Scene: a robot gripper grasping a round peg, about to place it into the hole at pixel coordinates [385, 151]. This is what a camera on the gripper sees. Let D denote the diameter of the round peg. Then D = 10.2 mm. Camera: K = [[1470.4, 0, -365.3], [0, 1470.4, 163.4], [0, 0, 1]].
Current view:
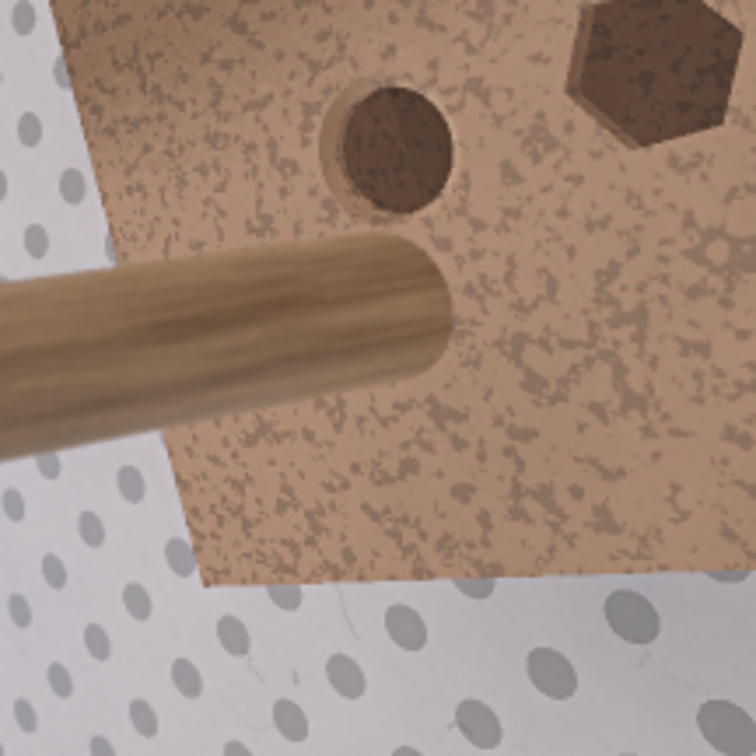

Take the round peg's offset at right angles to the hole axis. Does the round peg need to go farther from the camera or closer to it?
Farther from the camera, by 11.3 mm.

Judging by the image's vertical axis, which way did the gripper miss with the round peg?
Down

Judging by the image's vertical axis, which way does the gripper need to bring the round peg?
Up

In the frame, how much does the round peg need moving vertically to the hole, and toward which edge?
11.3 mm, toward the top edge
